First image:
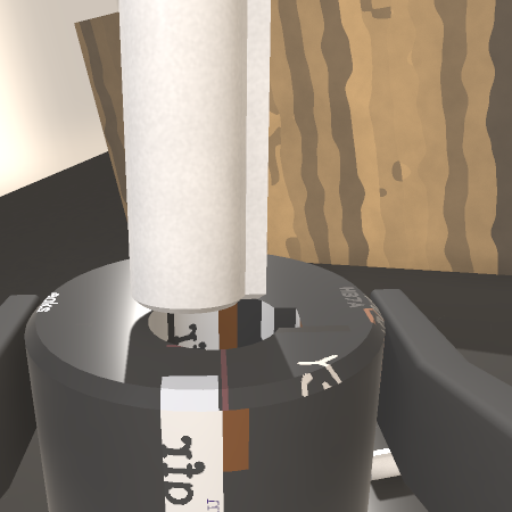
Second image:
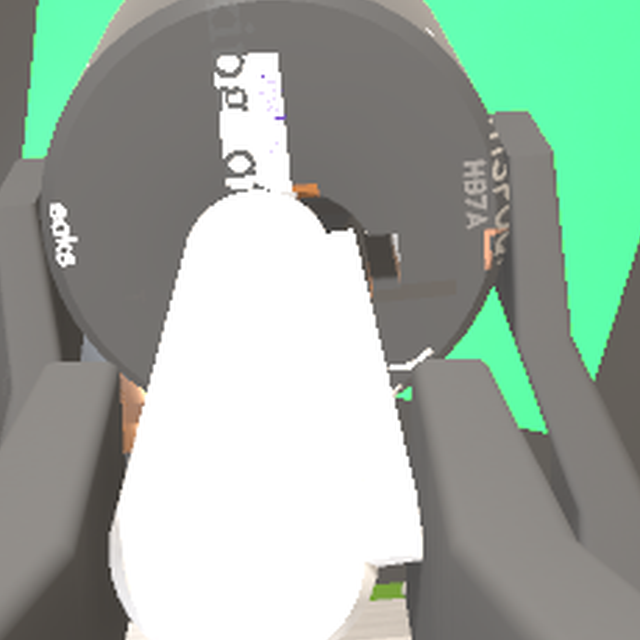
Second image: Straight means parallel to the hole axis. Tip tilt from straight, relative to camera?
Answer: 6° away from the camera.

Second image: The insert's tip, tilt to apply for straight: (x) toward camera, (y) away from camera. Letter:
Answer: x

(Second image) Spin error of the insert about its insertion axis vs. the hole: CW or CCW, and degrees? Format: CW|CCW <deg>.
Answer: CCW 4

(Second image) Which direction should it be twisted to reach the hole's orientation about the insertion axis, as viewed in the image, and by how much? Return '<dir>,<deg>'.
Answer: clockwise,4

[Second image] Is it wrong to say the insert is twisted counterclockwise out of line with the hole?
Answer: No

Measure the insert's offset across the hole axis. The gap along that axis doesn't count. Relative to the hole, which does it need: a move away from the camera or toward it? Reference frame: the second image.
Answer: away

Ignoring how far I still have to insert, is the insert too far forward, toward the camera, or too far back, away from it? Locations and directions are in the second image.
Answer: It's too far forward.

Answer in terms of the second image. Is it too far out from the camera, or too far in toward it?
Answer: Too far in toward the camera, 2.3 mm.

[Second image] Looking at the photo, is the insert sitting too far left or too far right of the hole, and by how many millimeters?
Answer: Too far left, 4.7 mm

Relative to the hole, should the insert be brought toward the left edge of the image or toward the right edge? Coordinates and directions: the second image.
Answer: It should be brought toward the right edge.
